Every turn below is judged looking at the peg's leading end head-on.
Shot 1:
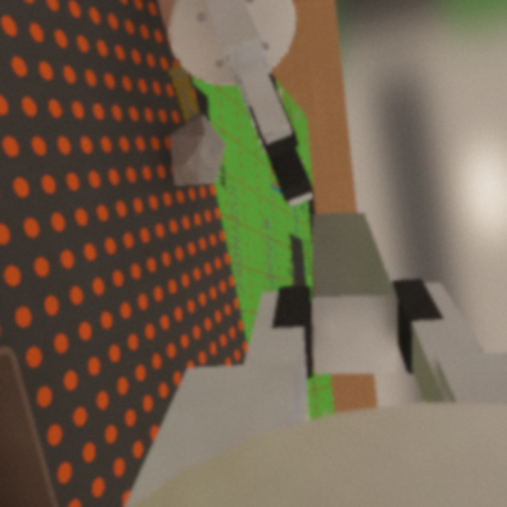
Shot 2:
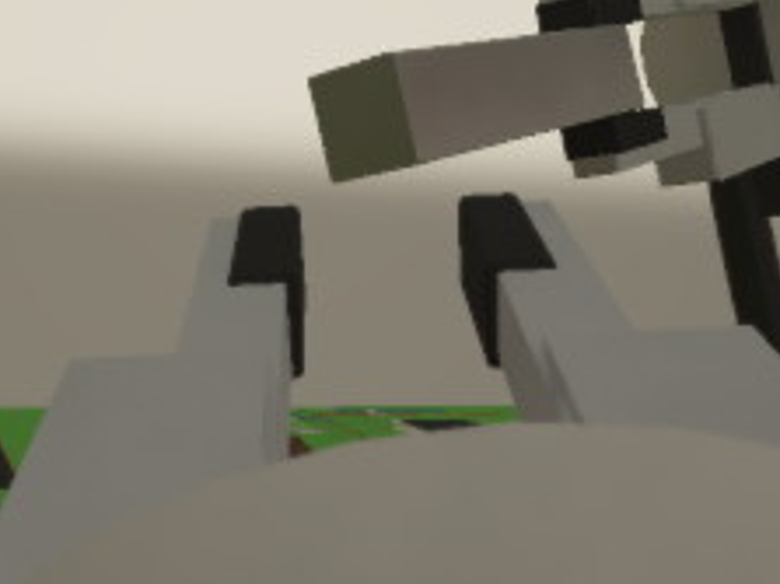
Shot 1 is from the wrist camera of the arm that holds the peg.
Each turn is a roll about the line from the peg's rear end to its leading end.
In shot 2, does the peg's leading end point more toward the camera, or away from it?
toward
